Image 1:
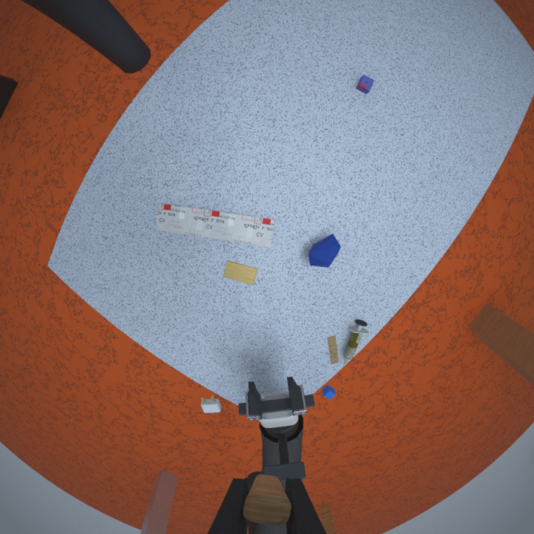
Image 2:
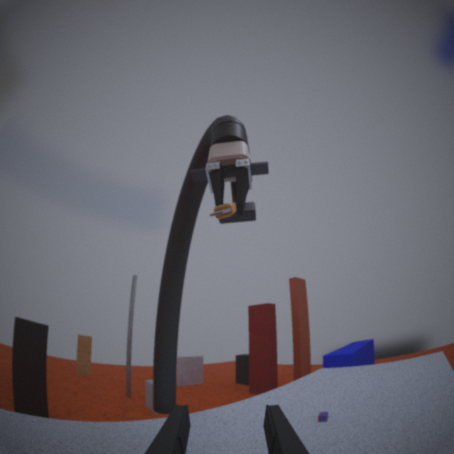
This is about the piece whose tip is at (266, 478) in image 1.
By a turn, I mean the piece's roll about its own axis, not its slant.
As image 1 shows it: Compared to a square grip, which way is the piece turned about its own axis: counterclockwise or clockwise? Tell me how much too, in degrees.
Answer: clockwise, 10°
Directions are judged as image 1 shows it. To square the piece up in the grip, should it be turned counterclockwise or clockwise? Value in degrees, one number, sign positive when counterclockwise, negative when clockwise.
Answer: 10
